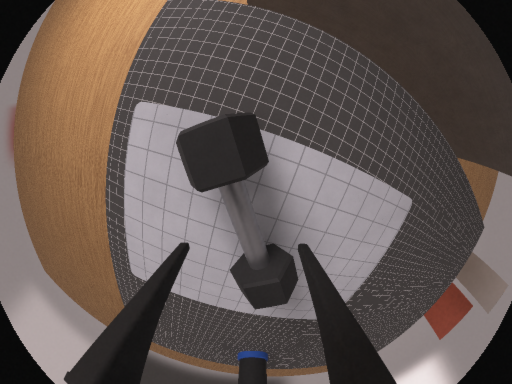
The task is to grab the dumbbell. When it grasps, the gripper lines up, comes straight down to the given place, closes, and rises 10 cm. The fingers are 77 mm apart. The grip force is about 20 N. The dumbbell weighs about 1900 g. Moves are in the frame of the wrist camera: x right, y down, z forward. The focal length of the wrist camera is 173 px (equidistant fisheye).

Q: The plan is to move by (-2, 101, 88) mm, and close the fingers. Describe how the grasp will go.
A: The fingers miss it, and close on air.

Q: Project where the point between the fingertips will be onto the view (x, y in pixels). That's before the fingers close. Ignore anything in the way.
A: (247, 296)

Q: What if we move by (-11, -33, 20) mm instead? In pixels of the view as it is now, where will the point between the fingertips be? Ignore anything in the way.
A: (230, 199)

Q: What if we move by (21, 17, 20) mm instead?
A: (270, 259)

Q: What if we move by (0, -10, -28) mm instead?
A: (237, 246)

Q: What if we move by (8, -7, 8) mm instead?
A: (253, 235)

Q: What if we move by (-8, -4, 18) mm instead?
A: (233, 236)

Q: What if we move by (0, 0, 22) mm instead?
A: (244, 239)

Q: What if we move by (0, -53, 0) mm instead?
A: (241, 170)

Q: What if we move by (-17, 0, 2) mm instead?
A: (219, 246)
